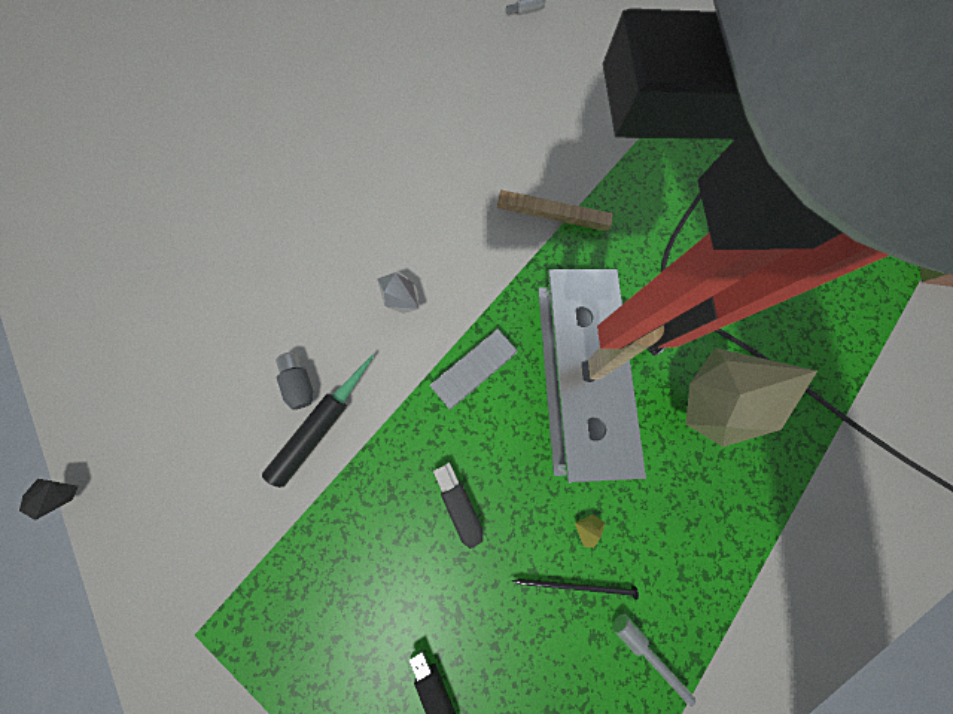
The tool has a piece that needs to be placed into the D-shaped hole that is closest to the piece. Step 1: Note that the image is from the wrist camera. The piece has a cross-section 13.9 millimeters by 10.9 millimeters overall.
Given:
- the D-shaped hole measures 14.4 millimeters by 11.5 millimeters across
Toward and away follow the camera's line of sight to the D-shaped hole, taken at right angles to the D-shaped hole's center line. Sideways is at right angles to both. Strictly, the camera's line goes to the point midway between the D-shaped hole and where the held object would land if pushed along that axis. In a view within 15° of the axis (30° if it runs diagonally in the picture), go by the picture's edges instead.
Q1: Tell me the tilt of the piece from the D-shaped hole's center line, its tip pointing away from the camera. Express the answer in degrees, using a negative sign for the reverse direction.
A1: 11
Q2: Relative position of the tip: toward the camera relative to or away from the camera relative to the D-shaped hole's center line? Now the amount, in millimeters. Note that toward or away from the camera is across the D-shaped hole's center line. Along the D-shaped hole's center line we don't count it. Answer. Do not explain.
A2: Away, 1 mm
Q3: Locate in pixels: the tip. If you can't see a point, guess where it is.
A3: (595, 368)
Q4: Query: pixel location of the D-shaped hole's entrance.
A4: (588, 370)
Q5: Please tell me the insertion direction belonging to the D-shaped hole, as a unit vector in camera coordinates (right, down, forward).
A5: [-0.05, 0.21, 0.98]
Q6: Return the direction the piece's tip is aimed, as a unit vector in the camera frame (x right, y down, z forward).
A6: [0.15, 0.20, 0.97]
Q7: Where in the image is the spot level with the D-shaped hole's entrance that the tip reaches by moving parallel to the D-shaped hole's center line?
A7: (590, 370)
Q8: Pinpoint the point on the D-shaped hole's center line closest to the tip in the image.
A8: (593, 368)
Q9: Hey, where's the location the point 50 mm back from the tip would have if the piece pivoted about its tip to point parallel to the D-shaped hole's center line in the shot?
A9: (637, 349)
